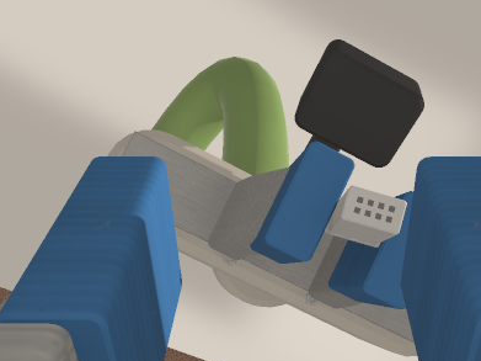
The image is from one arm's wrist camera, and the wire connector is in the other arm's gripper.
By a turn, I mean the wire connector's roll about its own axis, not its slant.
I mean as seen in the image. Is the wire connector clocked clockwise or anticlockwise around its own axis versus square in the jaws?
Anticlockwise
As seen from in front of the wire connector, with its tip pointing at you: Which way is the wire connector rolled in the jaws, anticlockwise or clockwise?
Anticlockwise
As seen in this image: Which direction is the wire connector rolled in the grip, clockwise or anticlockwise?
Anticlockwise
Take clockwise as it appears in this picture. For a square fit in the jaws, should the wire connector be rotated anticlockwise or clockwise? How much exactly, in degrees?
10° clockwise
